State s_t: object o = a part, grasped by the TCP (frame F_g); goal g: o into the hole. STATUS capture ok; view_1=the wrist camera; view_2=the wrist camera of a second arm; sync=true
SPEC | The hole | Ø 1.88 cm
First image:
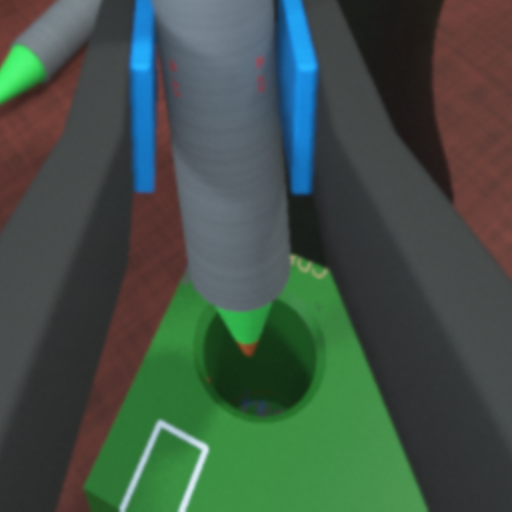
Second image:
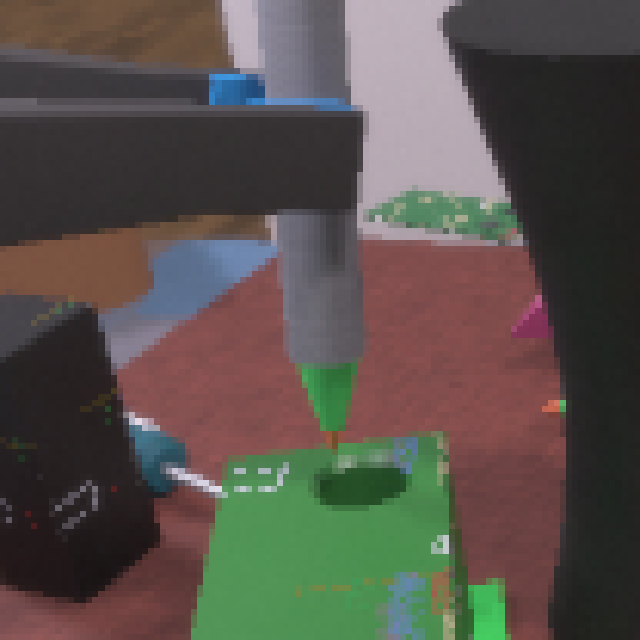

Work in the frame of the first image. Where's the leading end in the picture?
(248, 350)

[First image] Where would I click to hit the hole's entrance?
(259, 347)

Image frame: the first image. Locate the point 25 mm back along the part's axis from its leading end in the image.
(237, 241)

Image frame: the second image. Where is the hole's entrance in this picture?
(362, 479)

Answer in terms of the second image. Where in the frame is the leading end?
(334, 450)

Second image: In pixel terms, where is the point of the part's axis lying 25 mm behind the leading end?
(325, 329)

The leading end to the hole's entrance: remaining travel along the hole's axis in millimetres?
7.5 mm

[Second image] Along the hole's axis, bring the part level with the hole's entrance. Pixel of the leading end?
(341, 483)

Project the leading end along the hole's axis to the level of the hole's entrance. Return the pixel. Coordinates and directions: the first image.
(250, 373)

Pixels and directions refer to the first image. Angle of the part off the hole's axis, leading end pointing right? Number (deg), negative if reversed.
+2

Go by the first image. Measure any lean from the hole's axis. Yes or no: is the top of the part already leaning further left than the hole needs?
yes

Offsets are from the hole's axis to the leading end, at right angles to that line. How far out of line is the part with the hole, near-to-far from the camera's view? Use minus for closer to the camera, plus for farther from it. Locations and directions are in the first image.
-3.9 mm

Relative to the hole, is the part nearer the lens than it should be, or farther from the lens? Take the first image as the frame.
Nearer

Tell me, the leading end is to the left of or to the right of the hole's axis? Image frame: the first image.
left

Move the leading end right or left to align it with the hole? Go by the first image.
right

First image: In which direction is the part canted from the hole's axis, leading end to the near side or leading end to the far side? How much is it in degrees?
near side, 7 deg

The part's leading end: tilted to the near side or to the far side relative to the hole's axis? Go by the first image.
near side
